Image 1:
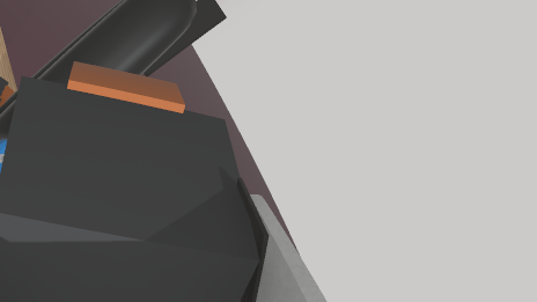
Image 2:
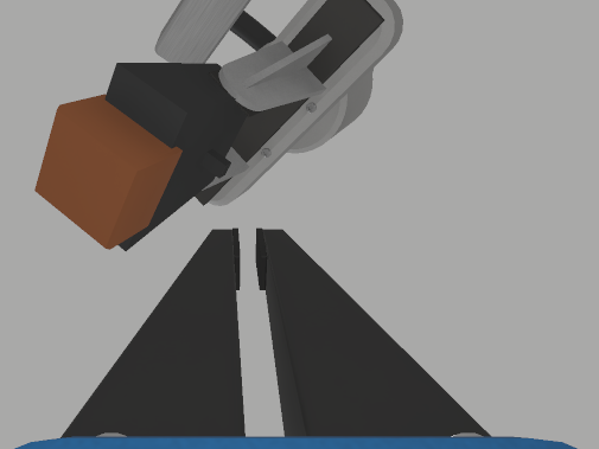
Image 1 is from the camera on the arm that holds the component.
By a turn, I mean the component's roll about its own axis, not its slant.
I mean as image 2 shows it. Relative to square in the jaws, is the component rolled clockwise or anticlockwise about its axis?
anticlockwise

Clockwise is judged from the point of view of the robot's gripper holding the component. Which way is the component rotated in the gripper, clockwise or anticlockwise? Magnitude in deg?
14 deg clockwise

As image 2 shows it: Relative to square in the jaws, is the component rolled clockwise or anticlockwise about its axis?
anticlockwise

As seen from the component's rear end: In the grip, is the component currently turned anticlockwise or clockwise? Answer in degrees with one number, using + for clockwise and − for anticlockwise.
14
